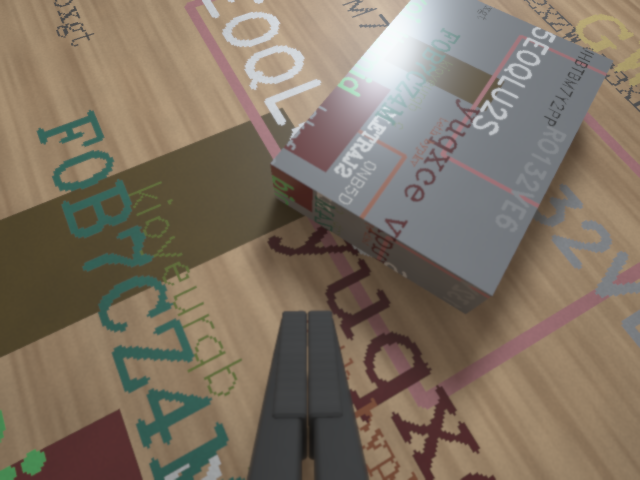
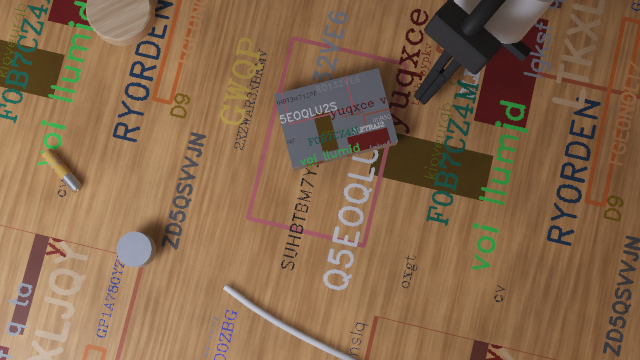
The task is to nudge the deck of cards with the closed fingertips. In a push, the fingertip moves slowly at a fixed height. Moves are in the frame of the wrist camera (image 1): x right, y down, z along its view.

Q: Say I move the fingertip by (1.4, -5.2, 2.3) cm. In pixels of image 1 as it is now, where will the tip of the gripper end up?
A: (355, 144)

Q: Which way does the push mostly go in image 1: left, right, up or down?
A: up

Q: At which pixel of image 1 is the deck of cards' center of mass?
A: (445, 128)

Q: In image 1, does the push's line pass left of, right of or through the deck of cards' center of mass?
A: Left of it

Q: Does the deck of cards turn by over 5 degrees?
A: Yes.
